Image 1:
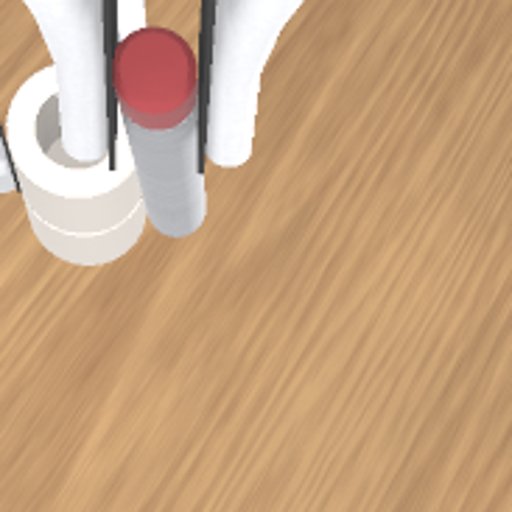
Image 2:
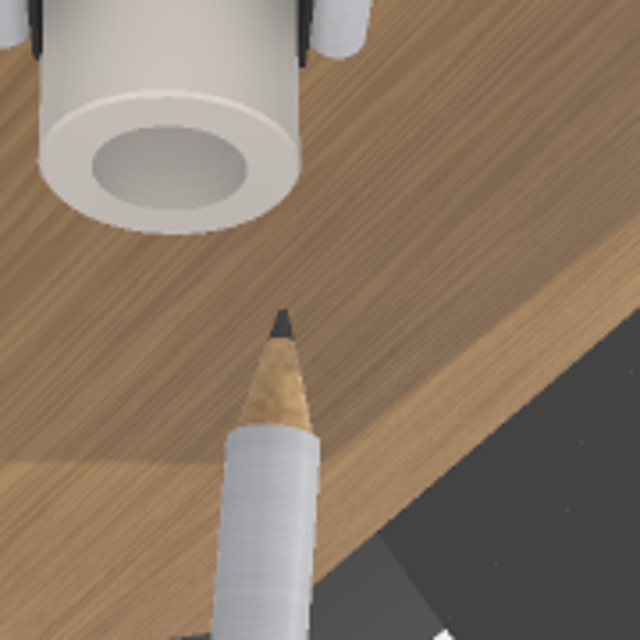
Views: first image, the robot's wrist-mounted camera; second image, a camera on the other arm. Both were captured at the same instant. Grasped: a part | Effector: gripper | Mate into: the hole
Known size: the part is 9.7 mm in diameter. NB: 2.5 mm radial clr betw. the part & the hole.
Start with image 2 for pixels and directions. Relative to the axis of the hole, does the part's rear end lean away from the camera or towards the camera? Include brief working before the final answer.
If it were straight, the part would be seen about 62° from end-on
It's seen about 67° from end-on
Its rear end leans 67 - 62 = 5° away from the camera, so its leading end points towards the camera
Answer: Away

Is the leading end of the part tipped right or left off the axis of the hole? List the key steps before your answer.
Leading end at [283, 310]
30 mm back along its center line: [263, 585]
If it were straight, that would be at [288, 579]
The difference has a component of 24.2 px left
At about 9.94 px/mm, that's 24.2 / 9.94 = 2.4 mm
Its rear end leans asin(2.4 / 30) = 5° that way, so its leading end points right
Answer: Right

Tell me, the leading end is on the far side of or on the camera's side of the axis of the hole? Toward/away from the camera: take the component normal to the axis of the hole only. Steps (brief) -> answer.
Image 2: leading end at [283, 310], hole at [170, 169]
Image 1: leading end at [179, 224], hole at [76, 128]
Let g be the gap along the axis, d the offset away from image 2's camera, and s the offset to the right in image 2
s ≈ 11.1 mm
In image 2 it looks 14.2 mm out along the axis: 0.85 g + 0.53 d - 0.02 s = 14.2
In image 1 it looks -17.7 mm out along the axis: 0.34 g - 0.92 d + 0.18 s = -17.7
Solving: g = 2.9 mm, d = 22.5 mm
Answer: Far side

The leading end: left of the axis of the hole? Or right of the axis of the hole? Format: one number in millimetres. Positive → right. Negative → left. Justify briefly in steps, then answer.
Leading end at [283, 310], hole at [170, 169]
Gap along the axis ≈ 2.9 mm
Pushed straight in, it lands at [282, 286]
Its miss has a component of 111.6 px right
Scale that way ≈ 10.01 px/mm
Offset = 111.6 / 10.01 = 11.1 mm
Answer: +11.1
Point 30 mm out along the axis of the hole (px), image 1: [66, 60]
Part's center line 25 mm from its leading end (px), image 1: [174, 194]
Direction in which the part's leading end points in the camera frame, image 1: [-0.05, -0.05, 1.00]
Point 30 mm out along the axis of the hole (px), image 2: [168, 463]
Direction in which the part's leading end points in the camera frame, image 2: [0.06, -0.96, 0.26]
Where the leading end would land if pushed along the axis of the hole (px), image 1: [178, 229]

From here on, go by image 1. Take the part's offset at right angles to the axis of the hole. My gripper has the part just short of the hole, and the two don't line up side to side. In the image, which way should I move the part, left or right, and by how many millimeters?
Left, 17.1 mm

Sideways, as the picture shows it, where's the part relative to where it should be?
Too far right
